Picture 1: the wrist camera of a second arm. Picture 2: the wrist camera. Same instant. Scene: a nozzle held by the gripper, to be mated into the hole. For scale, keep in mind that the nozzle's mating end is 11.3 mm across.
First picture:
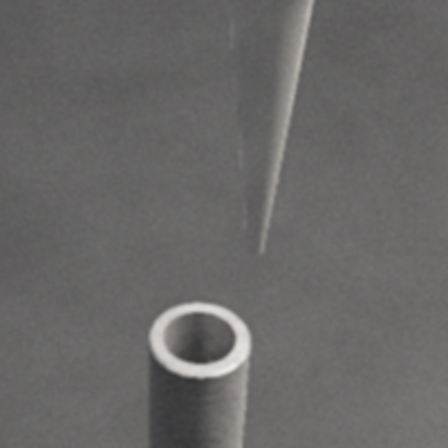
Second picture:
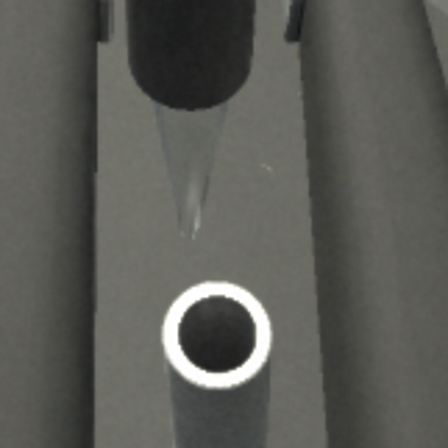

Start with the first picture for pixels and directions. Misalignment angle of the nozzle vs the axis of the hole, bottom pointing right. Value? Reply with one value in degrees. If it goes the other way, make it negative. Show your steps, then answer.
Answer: Bottom at (255, 249)
30 mm back along its center line: (265, 78)
If it were straight, that would be at (268, 76)
The difference has a component of 3.4 px left
At about 7.74 px/mm, that's 3.4 / 7.74 = 0.4 mm
Its rear end leans asin(0.4 / 30) = 1° that way, so its bottom points right
Final answer: 1
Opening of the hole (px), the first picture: (199, 337)
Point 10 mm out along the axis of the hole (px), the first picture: (201, 291)
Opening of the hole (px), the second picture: (217, 333)
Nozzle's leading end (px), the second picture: (189, 231)
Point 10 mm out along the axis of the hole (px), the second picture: (216, 307)
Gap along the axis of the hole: 20.2 mm
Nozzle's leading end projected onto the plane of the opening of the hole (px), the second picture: (192, 289)
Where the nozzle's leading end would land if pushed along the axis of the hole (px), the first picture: (247, 345)
